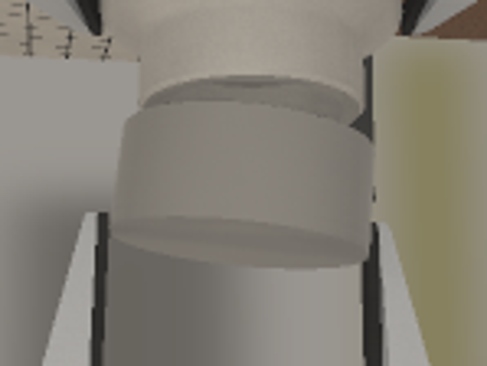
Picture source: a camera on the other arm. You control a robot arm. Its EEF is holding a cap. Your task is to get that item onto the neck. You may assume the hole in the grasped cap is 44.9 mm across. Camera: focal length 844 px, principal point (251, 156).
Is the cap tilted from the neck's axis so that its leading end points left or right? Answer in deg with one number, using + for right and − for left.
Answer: 5
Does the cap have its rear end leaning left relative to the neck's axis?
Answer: yes
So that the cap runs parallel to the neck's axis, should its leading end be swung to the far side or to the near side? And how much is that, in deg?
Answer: near side, 1°
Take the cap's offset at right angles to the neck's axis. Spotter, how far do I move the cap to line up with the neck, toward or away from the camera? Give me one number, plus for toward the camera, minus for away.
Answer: +3.4 mm
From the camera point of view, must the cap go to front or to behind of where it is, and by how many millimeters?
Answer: To front, 3.4 mm
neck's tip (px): (251, 113)
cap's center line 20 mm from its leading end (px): (238, 243)
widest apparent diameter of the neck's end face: 217 px
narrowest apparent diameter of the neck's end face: 68 px
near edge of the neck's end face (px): (251, 75)
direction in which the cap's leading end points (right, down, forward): [0.10, -0.96, 0.28]
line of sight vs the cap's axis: 73°
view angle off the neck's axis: 72°
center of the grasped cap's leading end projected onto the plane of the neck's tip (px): (248, 118)
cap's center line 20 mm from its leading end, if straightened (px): (248, 243)
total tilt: 5°
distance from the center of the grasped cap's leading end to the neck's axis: 3.4 mm
